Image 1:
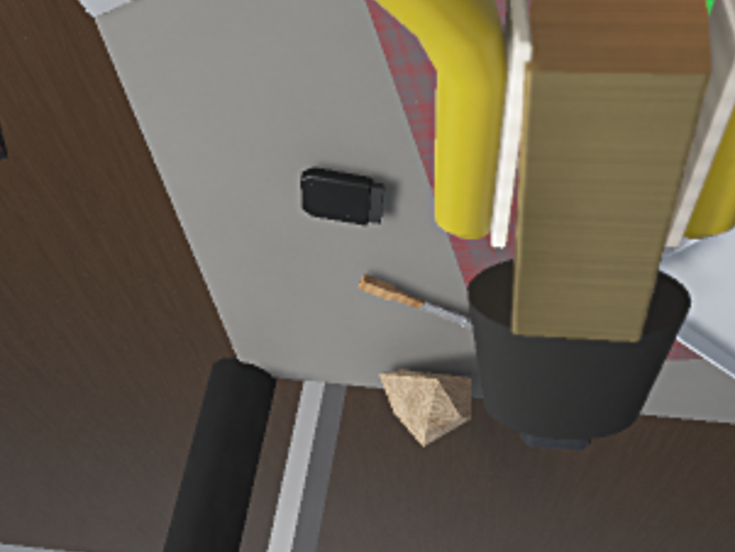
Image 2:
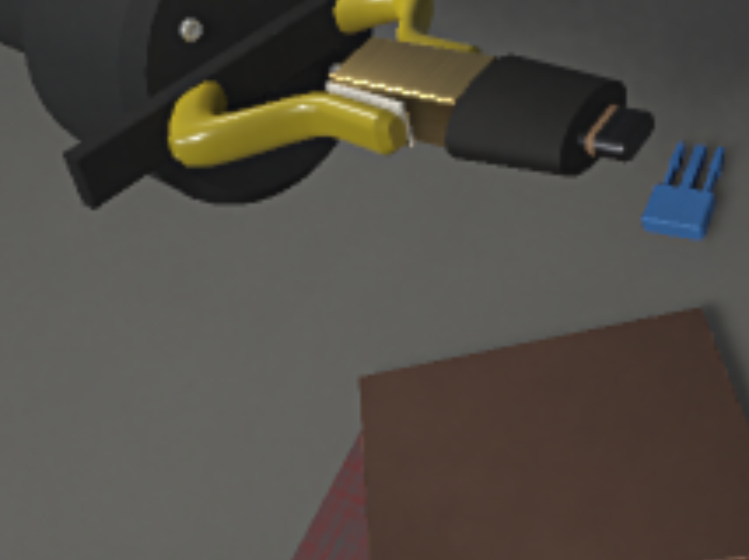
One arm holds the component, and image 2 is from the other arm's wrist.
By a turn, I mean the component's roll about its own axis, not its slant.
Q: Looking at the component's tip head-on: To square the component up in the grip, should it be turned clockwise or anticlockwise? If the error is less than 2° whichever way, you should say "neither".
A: Clockwise
